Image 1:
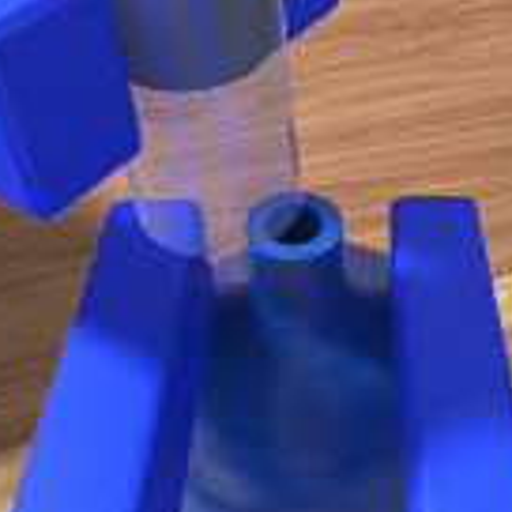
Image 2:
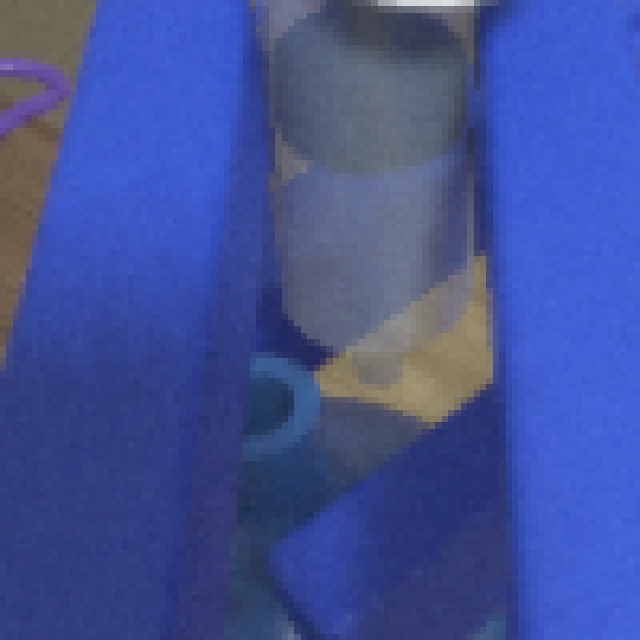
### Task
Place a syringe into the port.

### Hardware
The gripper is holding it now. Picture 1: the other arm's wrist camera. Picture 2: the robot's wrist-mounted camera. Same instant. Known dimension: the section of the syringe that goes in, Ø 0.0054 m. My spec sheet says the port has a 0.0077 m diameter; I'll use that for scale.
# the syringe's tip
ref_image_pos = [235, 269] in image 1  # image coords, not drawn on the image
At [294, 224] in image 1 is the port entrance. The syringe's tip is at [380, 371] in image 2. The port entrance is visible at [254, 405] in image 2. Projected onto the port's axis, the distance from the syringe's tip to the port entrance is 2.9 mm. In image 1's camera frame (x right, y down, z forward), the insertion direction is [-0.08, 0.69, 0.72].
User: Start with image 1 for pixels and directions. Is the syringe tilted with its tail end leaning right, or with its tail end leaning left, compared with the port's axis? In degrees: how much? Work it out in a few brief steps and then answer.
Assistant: Leading end at [235, 269]
30 mm back along its center line: [194, 61]
If it were straight, that would be at [203, 55]
The difference has a component of 8.5 px left
At about 10.98 px/mm, that's 8.5 / 10.98 = 0.8 mm
Its tail end leans asin(0.8 / 30) = 2° that way, so its leading end points right
Answer: Left, 2°
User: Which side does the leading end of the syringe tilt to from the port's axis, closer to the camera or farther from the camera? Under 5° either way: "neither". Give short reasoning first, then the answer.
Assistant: If it were straight, the syringe would be seen about 43° from end-on
It's seen about 41° from end-on
Its tail end leans 43 - 41 = 2° closer to the camera, so its leading end points farther from the camera
Answer: neither
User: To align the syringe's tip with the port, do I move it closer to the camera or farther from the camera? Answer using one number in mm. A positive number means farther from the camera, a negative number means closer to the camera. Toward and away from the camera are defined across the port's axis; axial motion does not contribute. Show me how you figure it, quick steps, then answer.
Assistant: Image 1: leading end at [235, 269], port at [294, 224]
Image 2: leading end at [380, 371], port at [254, 405]
Let g be the gap along the axis, d the offset away from image 1's camera, and s the offset to the right in image 1
s ≈ -7.6 mm
In image 1 it looks -4.8 mm out along the axis: 0.71 g + 0.7 d + 0.03 s = -4.8
In image 2 it looks 0.7 mm out along the axis: 0.65 g - 0.4 d + 0.65 s = 0.7
Solving: g = 2.9 mm, d = -9.4 mm
Answer: 9.4
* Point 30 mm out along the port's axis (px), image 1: [278, 22]
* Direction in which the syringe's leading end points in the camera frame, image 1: [-0.06, 0.66, 0.75]
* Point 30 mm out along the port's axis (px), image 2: [216, 175]
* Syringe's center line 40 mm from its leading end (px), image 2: [370, 43]
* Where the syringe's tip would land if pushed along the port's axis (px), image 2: [381, 390]
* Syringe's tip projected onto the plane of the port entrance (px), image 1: [238, 285]
